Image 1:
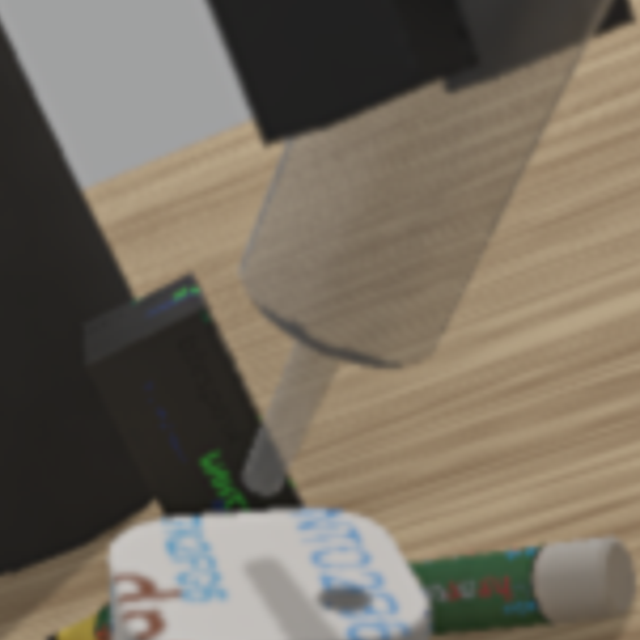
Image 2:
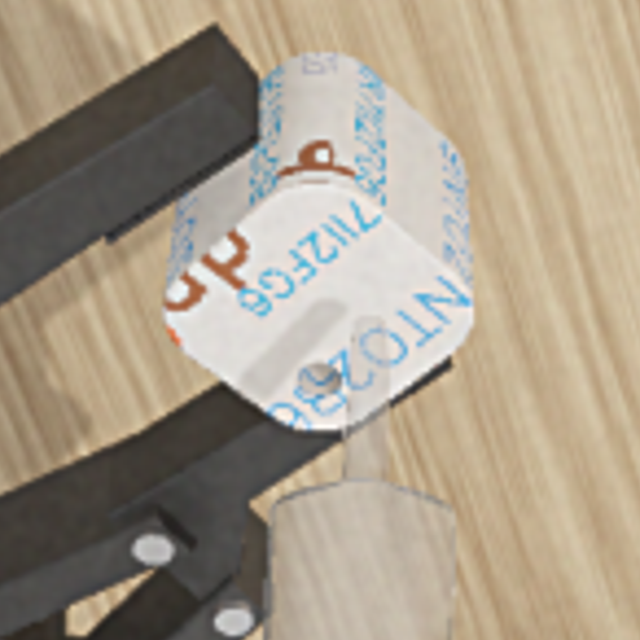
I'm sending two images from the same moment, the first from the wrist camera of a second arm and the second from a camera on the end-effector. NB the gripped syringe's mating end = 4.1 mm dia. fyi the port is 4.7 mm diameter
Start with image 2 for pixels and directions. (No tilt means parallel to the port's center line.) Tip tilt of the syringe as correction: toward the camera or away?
As correction, the tip should be tilted 24.1° away from the camera.
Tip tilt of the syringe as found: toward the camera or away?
As found, the tip is tilted 24.1° toward the camera.
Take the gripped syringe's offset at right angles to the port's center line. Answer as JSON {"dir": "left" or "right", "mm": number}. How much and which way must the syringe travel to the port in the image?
{"dir": "left", "mm": 5}
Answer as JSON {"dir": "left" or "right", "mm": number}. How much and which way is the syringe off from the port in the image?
{"dir": "right", "mm": 5}
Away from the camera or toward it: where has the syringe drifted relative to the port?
Toward it
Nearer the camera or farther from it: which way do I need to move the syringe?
Farther from it.
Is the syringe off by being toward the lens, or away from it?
Toward the lens, 12 mm.
